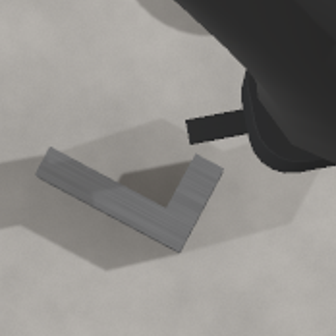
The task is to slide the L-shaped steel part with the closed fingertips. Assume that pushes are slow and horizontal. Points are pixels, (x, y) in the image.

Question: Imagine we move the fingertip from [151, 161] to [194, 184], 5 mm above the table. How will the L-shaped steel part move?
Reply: It slides, and turns clockwise by about 10° (seen from above).

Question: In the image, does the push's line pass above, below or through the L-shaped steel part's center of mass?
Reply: Above it

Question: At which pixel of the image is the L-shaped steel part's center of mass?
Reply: [137, 198]

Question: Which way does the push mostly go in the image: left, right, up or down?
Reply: right
